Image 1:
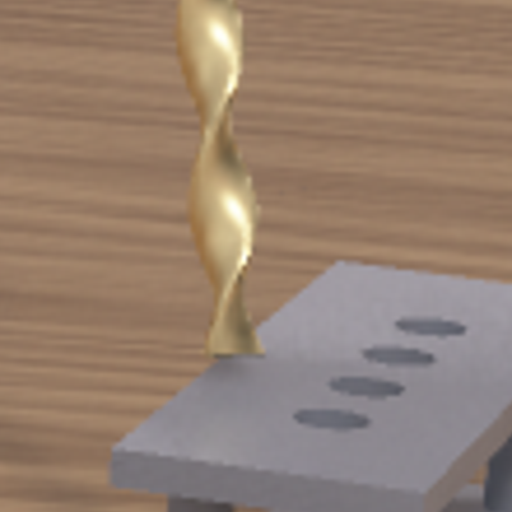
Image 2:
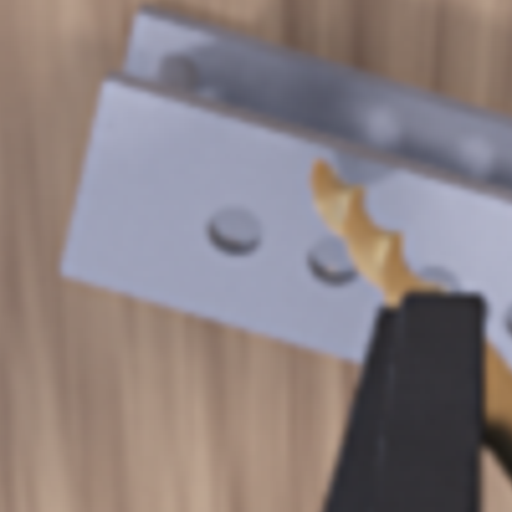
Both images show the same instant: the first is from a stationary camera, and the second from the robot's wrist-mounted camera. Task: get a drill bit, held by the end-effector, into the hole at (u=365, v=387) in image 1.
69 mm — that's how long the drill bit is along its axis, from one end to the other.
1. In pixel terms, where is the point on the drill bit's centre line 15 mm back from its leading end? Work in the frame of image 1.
[219, 157]

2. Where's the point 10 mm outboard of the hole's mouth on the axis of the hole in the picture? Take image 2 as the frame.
[325, 311]

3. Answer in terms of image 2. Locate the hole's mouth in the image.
[335, 261]

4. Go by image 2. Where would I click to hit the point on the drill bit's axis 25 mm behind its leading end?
[395, 270]

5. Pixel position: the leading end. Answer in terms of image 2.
[327, 180]

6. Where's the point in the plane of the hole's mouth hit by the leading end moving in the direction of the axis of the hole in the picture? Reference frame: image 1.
[231, 379]

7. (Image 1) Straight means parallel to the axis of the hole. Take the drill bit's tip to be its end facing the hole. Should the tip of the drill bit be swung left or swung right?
It should be swung left.

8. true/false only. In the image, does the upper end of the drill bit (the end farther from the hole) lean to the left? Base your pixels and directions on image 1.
true

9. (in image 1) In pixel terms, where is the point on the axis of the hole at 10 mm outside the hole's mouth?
[376, 257]

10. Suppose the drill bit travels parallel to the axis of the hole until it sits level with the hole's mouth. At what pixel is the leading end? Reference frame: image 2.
[329, 172]

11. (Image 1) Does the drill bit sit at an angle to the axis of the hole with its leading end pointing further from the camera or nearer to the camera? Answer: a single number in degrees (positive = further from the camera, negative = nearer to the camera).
-20

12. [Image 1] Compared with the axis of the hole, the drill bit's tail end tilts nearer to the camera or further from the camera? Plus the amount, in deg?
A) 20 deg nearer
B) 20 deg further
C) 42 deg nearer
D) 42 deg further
B

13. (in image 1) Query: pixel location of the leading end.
[233, 355]

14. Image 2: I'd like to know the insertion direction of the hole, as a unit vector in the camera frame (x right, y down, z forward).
[0.09, -0.56, 0.83]

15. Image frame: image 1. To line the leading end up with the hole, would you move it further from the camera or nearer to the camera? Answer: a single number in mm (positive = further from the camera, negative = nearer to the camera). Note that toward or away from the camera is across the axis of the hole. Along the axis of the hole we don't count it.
1.0

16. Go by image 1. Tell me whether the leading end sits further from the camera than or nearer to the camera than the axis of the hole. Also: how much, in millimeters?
1.0 mm nearer
